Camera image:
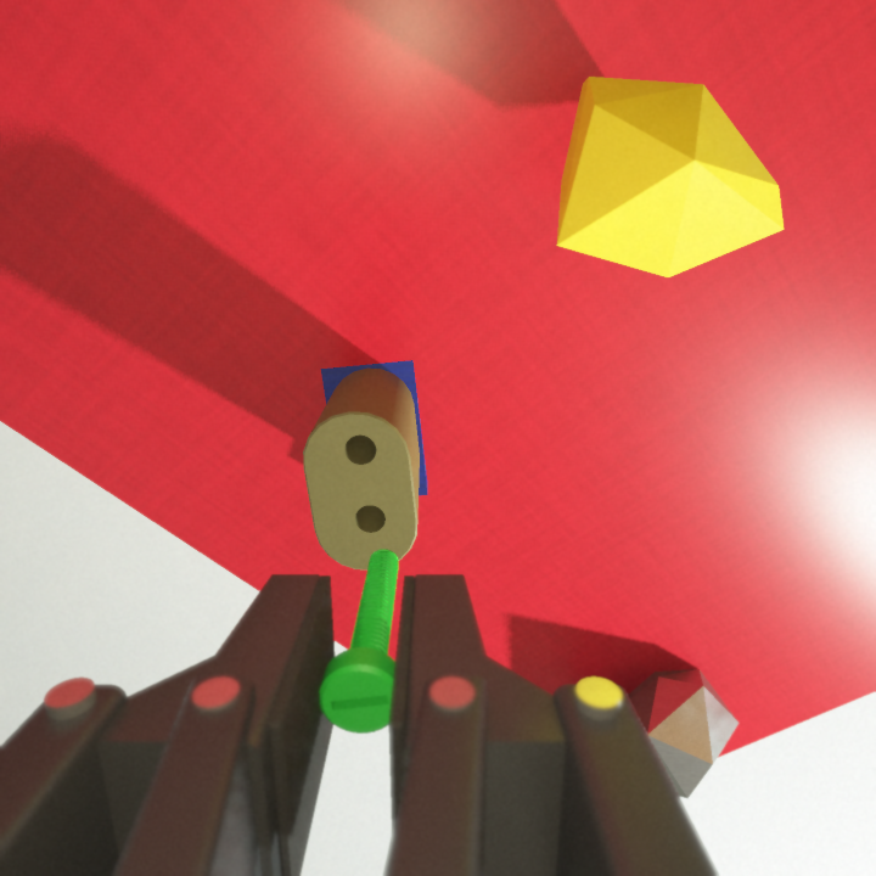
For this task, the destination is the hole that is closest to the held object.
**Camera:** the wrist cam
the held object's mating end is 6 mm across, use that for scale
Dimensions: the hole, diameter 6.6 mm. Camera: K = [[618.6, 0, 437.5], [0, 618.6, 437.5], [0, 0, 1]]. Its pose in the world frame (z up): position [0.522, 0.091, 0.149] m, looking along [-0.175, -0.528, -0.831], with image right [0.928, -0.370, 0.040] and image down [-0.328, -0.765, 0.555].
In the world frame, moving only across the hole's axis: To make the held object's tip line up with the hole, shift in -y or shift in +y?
+y
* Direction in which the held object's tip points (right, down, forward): [0.00, -0.29, 0.96]

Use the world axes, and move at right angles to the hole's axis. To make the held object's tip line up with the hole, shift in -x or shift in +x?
-x

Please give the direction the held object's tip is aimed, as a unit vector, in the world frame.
[-0.07, -0.28, -0.96]

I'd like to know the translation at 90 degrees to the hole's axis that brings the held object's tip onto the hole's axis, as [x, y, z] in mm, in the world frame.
[-2.9, 3.4, -0.6]
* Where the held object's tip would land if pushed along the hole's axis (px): [388, 527]
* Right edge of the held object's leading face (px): [398, 563]
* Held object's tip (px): [384, 561]

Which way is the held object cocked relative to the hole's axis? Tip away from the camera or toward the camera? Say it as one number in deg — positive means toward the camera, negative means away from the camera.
-2
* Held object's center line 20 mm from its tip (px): [374, 619]

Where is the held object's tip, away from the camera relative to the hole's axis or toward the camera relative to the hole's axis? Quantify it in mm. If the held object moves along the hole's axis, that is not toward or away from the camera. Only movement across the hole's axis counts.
Away, 1.4 mm

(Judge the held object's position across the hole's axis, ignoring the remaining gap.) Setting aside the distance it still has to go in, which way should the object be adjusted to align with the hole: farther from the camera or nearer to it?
Nearer
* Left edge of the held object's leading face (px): [369, 559]
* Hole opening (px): [370, 519]

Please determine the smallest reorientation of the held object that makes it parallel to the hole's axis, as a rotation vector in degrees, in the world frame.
[2, 0, 0]
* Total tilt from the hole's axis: 2°
